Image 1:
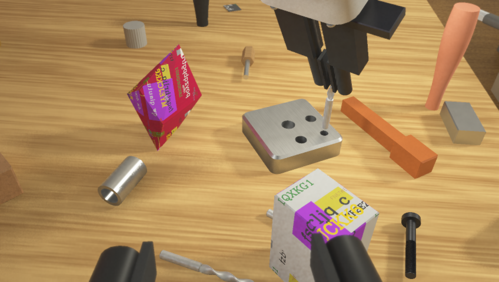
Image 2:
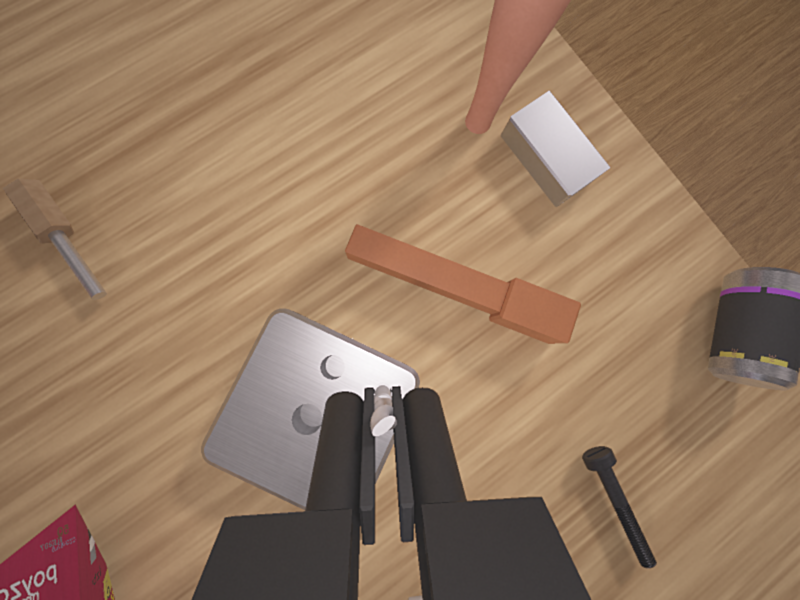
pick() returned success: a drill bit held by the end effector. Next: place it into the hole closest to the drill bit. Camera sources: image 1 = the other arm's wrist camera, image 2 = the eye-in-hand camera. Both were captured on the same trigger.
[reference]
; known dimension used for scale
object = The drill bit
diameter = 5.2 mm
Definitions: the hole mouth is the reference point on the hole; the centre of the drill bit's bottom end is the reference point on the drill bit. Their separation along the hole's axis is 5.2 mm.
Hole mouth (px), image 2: [382, 391]
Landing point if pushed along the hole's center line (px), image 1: [324, 133]
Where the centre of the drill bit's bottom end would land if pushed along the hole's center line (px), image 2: [382, 390]
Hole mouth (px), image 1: [324, 133]
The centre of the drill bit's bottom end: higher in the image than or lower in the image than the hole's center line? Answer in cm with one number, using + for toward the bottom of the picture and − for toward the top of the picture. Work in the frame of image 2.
-0.01
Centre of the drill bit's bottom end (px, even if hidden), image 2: [382, 392]
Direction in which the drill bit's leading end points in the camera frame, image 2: [-0.05, 0.13, 0.99]
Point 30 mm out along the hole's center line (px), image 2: [383, 403]
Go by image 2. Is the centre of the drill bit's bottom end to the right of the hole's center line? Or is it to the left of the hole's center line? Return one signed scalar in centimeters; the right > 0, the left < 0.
0.00
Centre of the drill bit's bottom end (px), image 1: [325, 127]
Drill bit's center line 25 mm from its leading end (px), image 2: [382, 402]
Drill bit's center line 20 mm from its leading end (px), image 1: [328, 105]
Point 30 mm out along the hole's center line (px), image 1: [329, 99]
